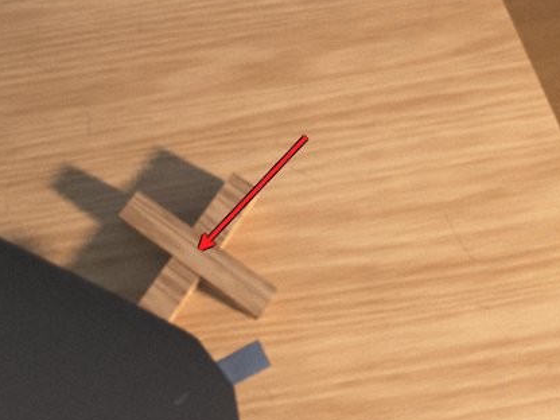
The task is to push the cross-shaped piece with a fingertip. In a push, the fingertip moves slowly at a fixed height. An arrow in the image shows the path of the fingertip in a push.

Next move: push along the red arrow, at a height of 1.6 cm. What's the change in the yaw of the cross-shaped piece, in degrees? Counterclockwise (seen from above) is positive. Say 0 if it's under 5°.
0
